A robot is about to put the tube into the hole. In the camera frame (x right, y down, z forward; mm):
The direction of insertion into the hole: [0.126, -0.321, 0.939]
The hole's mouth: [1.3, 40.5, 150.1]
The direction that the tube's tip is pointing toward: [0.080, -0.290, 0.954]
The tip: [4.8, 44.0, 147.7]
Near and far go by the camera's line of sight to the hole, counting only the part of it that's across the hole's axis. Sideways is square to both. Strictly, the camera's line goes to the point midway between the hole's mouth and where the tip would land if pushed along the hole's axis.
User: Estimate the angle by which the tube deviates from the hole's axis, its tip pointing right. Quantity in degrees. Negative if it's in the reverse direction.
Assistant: -2

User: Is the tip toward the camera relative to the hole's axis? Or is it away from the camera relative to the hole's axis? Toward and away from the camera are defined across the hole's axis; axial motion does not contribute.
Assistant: Away

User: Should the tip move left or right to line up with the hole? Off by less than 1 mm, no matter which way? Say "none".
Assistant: Left

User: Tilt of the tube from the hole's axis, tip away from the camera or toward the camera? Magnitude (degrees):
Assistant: 2° away
